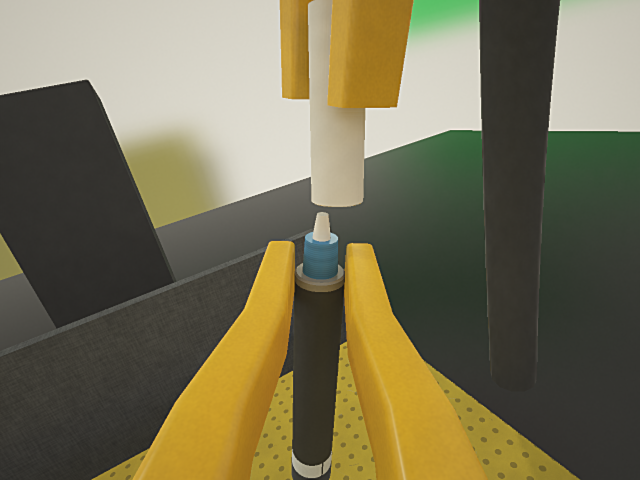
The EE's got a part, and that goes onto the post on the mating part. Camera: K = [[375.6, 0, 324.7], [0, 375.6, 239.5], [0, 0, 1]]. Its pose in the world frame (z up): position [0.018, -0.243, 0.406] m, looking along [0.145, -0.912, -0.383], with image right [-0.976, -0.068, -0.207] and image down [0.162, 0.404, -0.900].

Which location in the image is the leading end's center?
(337, 201)
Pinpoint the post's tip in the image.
(322, 214)
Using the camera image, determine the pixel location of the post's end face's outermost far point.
(322, 212)
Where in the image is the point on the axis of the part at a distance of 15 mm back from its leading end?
(337, 150)
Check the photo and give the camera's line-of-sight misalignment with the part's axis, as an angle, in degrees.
77
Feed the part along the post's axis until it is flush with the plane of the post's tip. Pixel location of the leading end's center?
(336, 209)
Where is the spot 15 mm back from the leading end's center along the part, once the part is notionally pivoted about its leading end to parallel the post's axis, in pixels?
(340, 151)
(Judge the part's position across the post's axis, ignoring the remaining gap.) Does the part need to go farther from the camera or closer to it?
Closer to the camera, by 4.6 mm.
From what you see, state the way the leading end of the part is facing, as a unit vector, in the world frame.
[0.19, 0.09, -0.98]
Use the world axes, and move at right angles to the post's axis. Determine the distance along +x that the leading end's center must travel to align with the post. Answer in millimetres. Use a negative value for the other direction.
+3.8
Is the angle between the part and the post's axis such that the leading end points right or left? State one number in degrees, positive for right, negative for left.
+3
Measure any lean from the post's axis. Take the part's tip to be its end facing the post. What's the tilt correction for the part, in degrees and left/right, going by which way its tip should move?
3° left
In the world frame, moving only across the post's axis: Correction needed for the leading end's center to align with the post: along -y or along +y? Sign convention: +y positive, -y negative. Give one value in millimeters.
+4.8
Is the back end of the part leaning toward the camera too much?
No
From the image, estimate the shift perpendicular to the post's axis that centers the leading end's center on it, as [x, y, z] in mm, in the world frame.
[3.8, 4.8, 1.0]
